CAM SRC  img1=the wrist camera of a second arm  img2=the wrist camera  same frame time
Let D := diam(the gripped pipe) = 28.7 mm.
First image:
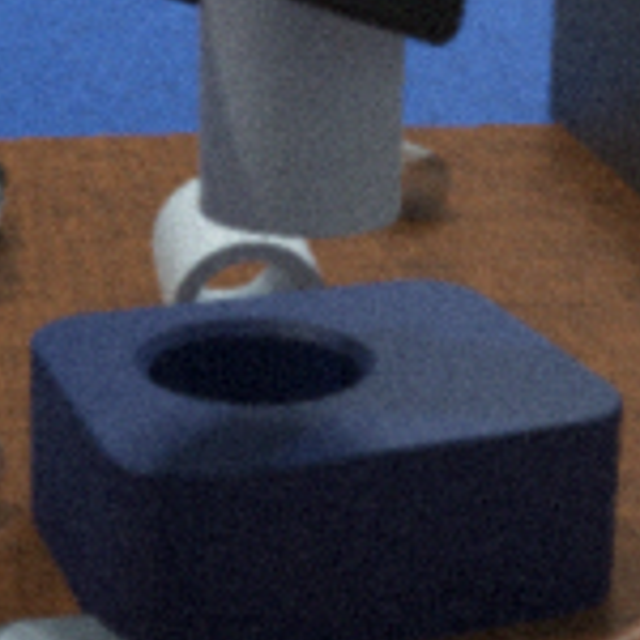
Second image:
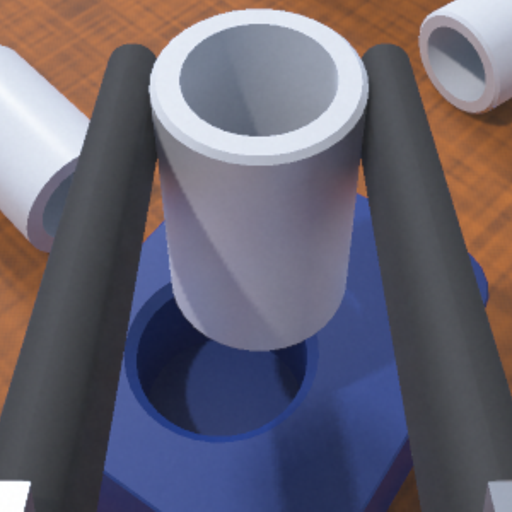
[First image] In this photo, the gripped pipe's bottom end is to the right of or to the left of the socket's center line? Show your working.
Tip at (298,208), socket at (254,358)
Gap along the axis ≈ 23.9 mm
Pushed straight in, it lands at (295,368)
Its miss has a component of 40.7 px right
Scale that way ≈ 6.91 px/mm
Offset = 40.7 / 6.91 = 5.9 mm
=> right
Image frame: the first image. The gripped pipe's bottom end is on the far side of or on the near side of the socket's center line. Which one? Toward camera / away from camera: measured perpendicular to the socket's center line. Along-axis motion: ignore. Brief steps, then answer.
The first image: tip at (298,208), socket at (254,358)
The second image: tip at (259,272), socket at (221,349)
Let g be the gap along the axis, d the offset away from the first image's camera, and s the offset to the right in the first image
s ≈ 5.9 mm
In the first image it looks 21.1 mm out along the axis: 0.93 g + 0.36 d = 21.1
In the second image it looks 11.8 mm out along the axis: 0.49 g + 0.75 d + 0.44 s = 11.8
Solving: g = 24.0 mm, d = -3.4 mm
=> near side
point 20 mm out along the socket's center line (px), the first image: (257,226)
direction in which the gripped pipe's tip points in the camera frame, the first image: [-0.02, 0.98, 0.20]
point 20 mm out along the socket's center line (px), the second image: (218,288)
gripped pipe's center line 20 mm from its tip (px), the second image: (259,196)
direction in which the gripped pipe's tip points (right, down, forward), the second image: [0.00, 0.69, 0.73]
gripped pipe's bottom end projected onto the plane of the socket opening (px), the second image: (259,346)
